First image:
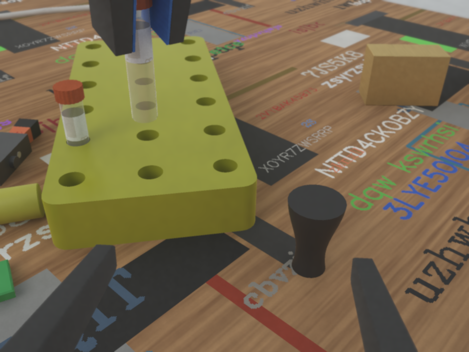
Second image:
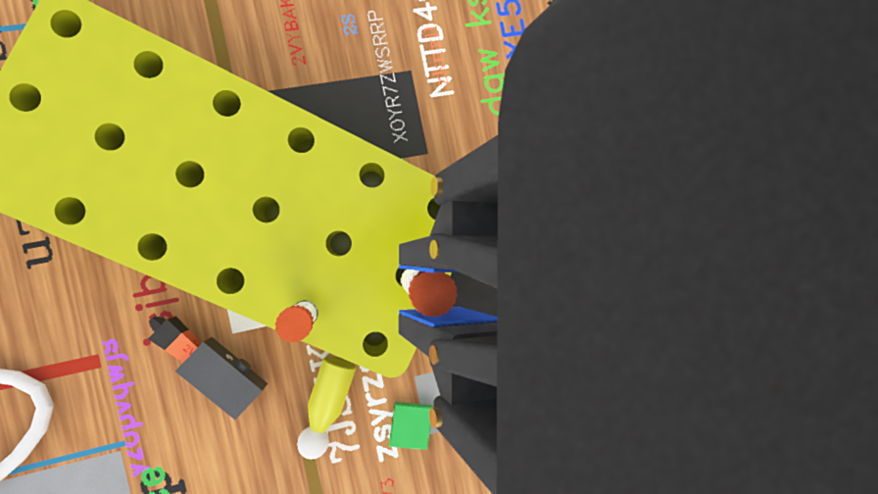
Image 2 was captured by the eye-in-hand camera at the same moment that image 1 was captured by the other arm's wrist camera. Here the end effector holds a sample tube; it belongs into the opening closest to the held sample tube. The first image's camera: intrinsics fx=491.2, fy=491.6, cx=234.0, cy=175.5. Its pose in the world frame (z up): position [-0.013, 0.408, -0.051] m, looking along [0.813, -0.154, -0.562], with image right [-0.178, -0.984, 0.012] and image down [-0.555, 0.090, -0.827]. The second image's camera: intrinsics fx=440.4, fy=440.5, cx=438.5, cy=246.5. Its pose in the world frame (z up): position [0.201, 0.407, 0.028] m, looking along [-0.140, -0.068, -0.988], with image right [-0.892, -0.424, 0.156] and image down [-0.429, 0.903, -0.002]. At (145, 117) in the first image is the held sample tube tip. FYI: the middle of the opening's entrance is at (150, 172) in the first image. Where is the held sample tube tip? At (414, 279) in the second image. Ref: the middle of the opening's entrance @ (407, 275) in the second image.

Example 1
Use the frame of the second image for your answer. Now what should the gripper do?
It's lined up and straight, so slide it straight in.
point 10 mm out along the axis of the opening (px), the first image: (148, 153)
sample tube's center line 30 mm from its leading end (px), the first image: (138, 49)
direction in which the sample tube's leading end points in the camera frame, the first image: [-0.01, 0.83, 0.56]
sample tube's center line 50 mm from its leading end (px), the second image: (431, 292)
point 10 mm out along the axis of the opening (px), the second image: (409, 277)
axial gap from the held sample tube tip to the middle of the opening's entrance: 28 mm
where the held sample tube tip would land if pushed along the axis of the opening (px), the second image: (408, 275)
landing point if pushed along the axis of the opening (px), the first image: (150, 172)
